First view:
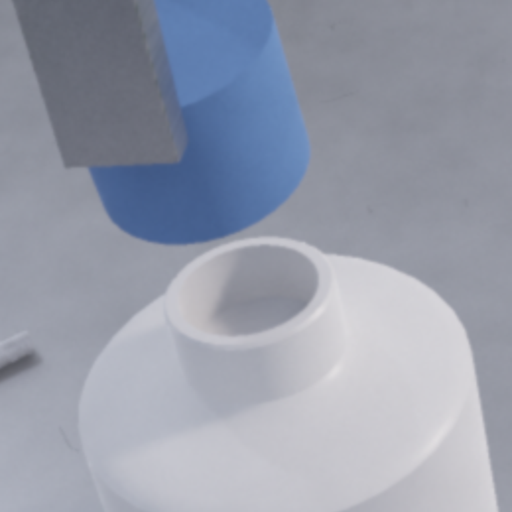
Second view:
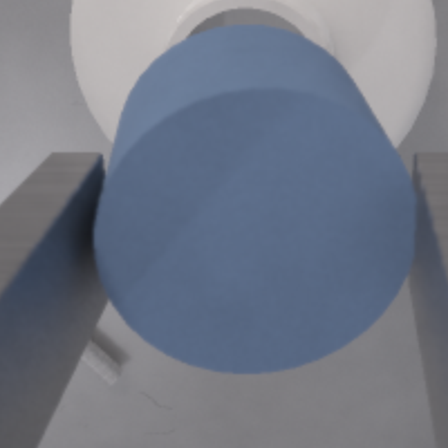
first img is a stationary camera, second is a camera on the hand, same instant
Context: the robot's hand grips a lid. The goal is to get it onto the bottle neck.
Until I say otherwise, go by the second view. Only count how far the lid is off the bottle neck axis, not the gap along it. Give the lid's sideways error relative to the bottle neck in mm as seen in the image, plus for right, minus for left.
+2.3 mm
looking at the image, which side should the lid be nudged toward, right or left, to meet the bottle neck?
left
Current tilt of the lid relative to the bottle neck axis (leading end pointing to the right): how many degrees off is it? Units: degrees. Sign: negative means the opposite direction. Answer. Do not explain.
-8
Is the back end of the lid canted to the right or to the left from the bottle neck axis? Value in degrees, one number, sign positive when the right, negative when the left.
8
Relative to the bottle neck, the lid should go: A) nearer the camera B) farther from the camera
A
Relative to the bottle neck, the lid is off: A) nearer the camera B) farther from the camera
B
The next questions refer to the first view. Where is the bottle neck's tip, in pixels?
[247, 288]
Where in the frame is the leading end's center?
[204, 169]
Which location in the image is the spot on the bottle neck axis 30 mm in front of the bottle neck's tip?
[216, 165]
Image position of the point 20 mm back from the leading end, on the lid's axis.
[176, 88]
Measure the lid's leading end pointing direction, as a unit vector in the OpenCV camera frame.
[0.27, 0.76, 0.59]
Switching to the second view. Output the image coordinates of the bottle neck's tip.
[247, 79]
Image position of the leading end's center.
[246, 146]
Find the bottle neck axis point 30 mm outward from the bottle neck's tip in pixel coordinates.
[234, 135]
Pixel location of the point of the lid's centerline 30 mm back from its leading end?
[261, 238]
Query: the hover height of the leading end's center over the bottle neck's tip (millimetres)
30.7 mm
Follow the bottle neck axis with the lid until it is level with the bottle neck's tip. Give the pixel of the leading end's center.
[257, 87]
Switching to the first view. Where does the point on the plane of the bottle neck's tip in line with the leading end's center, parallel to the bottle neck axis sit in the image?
[237, 295]
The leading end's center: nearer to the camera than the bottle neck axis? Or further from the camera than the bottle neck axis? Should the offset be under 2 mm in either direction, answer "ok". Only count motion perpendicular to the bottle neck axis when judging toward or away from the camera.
ok
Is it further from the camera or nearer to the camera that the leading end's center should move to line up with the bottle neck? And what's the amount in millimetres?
further, 1.2 mm
